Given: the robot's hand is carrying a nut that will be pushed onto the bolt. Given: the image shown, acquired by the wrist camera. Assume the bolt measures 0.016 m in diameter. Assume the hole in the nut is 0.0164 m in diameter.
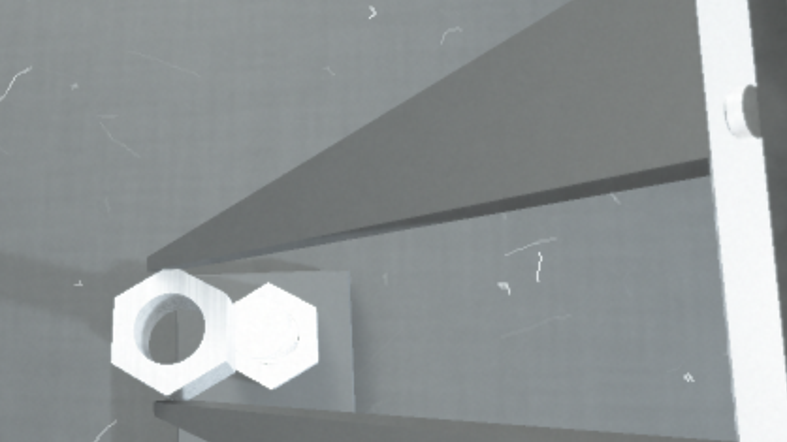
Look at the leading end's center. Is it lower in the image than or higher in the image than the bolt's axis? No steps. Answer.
lower
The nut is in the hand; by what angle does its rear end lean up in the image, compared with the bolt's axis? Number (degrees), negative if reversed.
+10
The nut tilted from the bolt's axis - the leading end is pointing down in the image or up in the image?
down
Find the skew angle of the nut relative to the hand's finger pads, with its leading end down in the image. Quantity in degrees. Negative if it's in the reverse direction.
+14
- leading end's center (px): (182, 342)
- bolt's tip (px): (257, 326)
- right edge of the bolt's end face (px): (287, 326)
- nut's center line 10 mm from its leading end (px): (172, 332)
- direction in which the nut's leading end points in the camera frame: [0.20, 0.30, 0.93]
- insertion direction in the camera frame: [0.18, 0.13, 0.97]
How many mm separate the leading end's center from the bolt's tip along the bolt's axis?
Hard to tell when looking along the axis: roughly 0 to 12 mm. A look from the side would help.
